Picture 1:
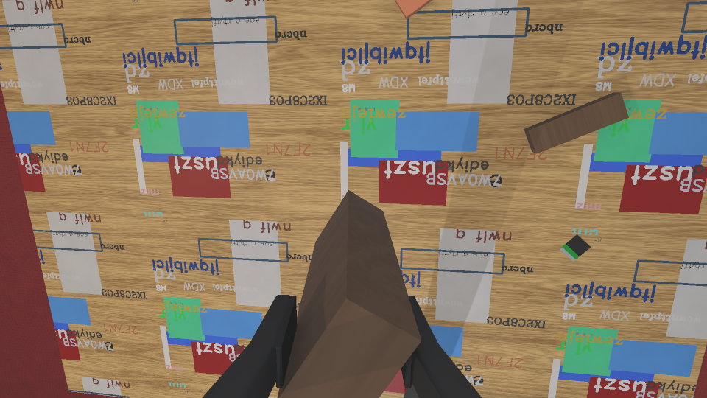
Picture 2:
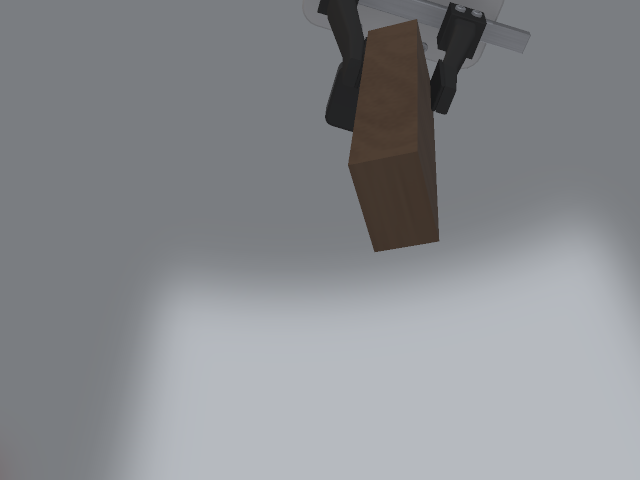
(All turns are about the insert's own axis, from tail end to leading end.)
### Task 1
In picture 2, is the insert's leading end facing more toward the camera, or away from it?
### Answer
toward
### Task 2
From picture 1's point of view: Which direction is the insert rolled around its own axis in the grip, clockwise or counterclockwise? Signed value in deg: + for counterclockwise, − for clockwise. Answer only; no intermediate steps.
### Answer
-31
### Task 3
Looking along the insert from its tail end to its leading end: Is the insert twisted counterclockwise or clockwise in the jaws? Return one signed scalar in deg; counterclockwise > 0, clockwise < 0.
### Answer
-31
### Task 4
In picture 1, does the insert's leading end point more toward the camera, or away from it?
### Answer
away
